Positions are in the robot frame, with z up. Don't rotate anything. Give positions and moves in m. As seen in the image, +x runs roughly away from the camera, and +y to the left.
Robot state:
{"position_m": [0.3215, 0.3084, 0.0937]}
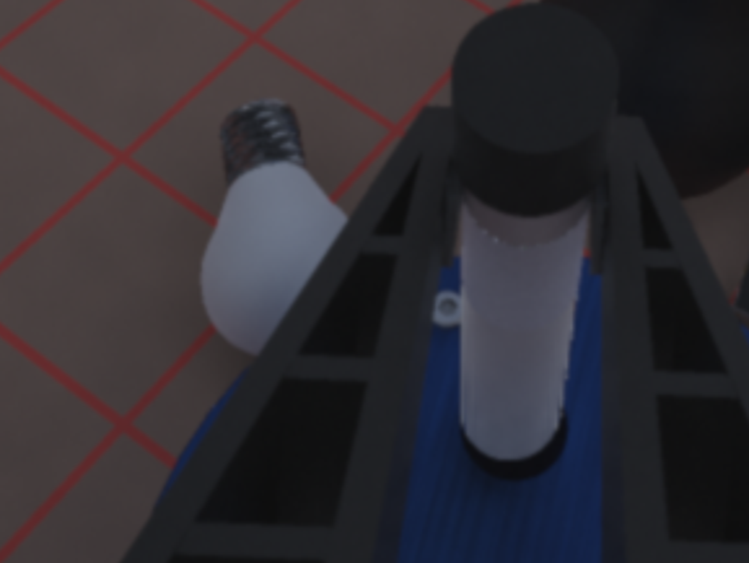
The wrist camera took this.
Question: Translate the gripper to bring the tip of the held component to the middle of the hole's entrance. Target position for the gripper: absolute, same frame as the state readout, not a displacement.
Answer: [0.3217, 0.3075, 0.0900]

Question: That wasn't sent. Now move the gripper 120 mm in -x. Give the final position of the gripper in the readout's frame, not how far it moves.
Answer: [0.2015, 0.3084, 0.0937]
